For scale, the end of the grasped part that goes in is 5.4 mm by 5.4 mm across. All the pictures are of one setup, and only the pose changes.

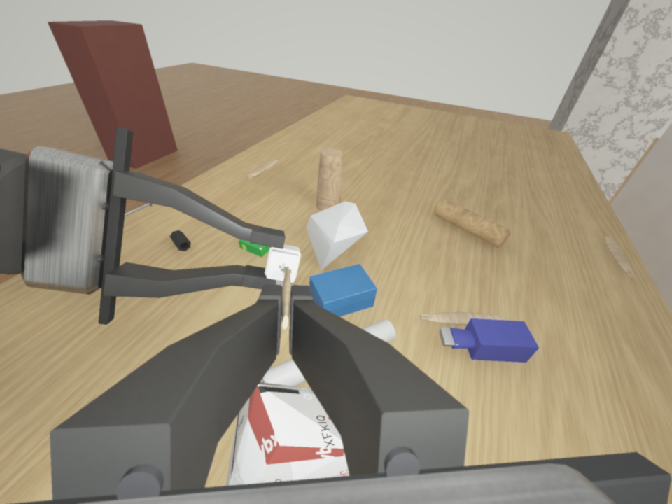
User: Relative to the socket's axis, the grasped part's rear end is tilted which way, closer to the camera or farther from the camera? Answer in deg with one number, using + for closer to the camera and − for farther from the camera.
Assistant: -1
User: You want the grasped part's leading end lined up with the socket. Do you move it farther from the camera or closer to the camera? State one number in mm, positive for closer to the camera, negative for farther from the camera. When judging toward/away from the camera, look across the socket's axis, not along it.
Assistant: 2.0
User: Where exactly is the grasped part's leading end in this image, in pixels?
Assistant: (287, 270)
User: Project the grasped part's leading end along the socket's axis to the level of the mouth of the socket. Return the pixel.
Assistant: (287, 269)
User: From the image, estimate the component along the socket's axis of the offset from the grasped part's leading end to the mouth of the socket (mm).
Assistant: 1.2 mm

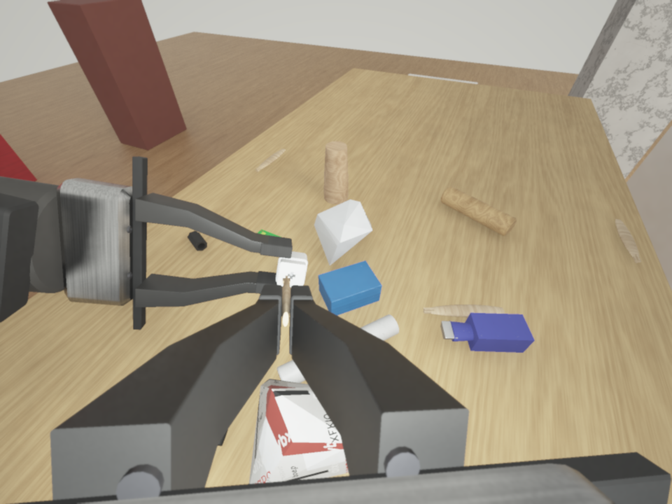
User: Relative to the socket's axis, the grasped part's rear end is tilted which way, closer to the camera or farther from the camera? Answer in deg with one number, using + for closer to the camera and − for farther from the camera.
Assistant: 10
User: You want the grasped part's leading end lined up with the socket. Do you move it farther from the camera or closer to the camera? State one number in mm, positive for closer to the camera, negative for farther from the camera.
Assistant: -4.3
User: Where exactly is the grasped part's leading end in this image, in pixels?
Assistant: (286, 279)
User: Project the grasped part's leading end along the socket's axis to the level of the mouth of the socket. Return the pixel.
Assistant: (286, 270)
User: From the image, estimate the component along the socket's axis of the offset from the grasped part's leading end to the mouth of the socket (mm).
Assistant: 16.6 mm

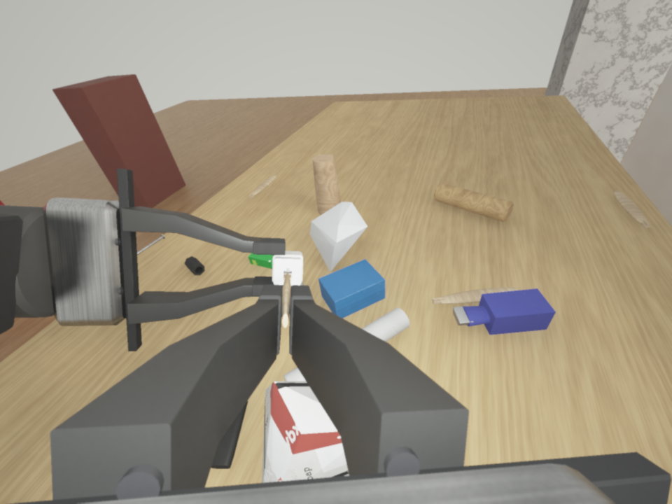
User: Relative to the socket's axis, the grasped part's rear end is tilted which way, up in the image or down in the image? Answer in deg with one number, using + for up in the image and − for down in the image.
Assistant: 0
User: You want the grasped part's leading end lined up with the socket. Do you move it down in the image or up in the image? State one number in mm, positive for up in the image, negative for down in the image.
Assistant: 0.0
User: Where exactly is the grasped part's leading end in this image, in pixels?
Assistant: (287, 275)
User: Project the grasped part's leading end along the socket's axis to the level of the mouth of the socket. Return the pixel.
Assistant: (287, 272)
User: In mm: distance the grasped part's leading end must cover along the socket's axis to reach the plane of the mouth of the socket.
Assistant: Hard to tell when looking along the axis: about 4 to 27 mm. A side view would settle it.

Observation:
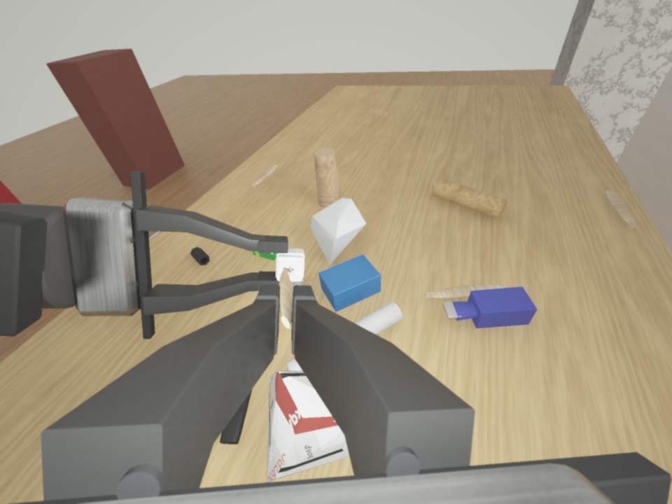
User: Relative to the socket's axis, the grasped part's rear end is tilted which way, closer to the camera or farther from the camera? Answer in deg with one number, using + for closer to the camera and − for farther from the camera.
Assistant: 0
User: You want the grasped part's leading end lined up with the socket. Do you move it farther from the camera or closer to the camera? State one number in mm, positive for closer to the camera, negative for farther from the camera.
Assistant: -7.1
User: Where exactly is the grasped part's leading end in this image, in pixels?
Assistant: (286, 270)
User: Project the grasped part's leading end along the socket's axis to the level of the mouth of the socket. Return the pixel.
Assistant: (286, 260)
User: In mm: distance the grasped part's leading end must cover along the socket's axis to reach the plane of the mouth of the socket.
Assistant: Hard to tell from this far: about 20 to 45 mm. A closer look would help.

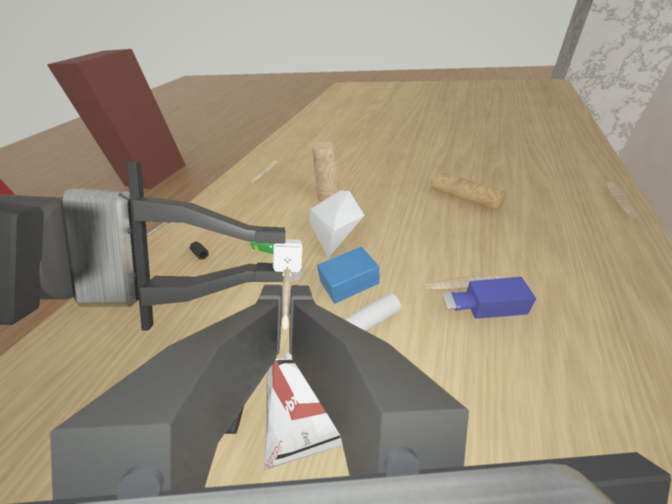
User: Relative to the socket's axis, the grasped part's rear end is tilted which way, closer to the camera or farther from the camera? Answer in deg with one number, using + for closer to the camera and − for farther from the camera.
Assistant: 0
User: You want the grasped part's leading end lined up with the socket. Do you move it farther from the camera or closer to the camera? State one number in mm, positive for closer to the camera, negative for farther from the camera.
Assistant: 0.0
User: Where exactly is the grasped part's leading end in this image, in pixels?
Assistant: (287, 270)
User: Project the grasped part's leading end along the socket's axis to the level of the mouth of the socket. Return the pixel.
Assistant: (287, 259)
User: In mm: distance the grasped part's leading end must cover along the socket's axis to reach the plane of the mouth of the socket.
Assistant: Hard to tell from this far: about 22 to 46 mm. A closer look would help.

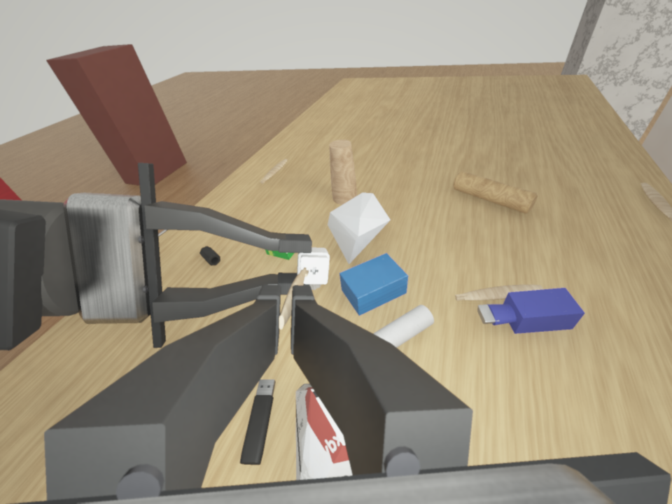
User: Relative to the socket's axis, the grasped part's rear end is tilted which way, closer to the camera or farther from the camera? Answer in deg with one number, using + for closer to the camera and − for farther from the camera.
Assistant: 3
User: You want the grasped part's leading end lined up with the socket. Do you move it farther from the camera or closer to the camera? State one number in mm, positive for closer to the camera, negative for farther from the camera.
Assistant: -2.2
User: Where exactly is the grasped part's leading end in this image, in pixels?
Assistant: (305, 270)
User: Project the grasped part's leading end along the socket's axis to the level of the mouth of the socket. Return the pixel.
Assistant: (304, 269)
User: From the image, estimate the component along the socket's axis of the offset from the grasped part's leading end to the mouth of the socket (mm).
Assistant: 2.5 mm

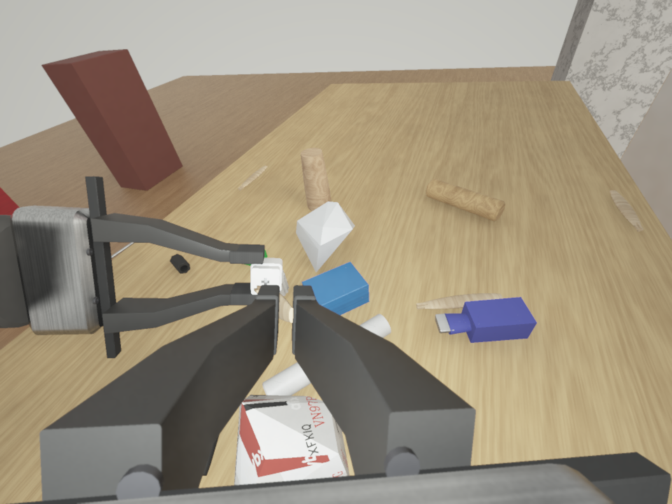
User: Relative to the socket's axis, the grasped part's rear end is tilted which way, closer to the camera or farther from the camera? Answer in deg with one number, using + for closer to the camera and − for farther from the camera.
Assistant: 16
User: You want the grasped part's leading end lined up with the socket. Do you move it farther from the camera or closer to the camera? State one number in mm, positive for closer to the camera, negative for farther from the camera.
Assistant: 2.6
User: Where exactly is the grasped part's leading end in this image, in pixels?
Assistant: (257, 289)
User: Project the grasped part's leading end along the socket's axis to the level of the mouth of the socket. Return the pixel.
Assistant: (259, 283)
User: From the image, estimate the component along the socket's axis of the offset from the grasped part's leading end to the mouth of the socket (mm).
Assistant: 10.3 mm

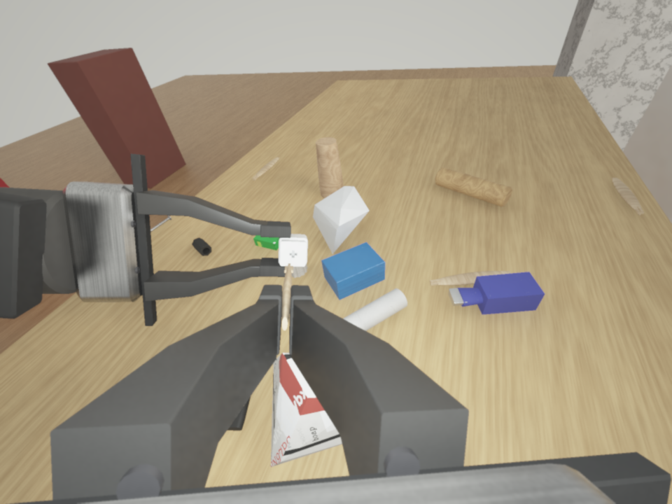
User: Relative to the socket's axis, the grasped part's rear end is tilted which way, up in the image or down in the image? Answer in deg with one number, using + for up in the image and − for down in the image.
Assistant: -2
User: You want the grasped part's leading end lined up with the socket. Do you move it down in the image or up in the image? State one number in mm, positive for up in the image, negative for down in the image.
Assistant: 2.5
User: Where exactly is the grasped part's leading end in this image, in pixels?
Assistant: (289, 266)
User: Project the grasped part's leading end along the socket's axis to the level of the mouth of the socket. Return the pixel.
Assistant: (289, 257)
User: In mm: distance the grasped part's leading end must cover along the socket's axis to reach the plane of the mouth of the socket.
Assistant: Hard to tell when looking along the axis: about 19 to 44 mm. A side view would settle it.
